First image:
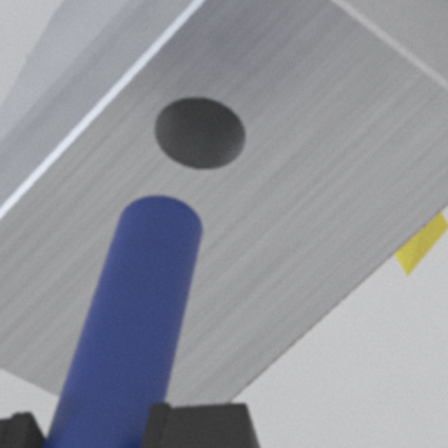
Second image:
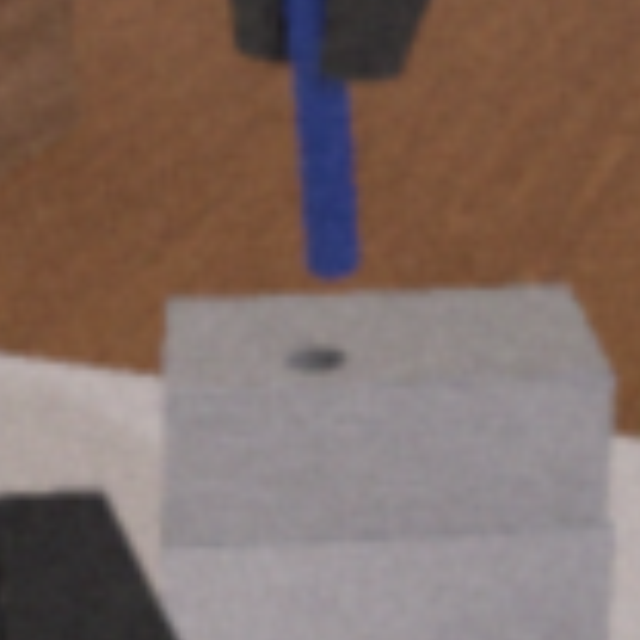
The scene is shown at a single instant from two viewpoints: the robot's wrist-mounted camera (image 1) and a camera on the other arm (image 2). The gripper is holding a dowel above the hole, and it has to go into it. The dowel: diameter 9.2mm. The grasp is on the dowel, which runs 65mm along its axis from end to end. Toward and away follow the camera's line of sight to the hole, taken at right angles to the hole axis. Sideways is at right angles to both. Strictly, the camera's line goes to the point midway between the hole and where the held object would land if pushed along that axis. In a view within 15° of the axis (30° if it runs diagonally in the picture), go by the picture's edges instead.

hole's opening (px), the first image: [200, 134]
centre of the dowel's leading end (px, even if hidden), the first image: [162, 223]
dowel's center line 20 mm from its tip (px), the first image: [131, 332]
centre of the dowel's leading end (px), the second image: [333, 271]
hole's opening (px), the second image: [316, 359]
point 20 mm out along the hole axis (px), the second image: [315, 250]
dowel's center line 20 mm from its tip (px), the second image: [326, 159]
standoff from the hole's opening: 16 mm
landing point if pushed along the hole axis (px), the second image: [334, 358]
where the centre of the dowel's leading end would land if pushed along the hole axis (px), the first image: [184, 148]

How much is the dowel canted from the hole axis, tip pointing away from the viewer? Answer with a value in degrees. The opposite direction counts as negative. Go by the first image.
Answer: 3

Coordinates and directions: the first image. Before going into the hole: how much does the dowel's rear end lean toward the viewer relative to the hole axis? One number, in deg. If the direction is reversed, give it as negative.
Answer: 3

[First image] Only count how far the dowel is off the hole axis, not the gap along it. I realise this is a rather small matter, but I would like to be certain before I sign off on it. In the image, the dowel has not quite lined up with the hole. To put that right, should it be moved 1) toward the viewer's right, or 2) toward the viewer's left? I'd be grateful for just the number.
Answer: 1

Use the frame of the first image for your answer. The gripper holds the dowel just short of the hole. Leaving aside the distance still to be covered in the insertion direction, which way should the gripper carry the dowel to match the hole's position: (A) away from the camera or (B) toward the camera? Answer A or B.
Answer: B
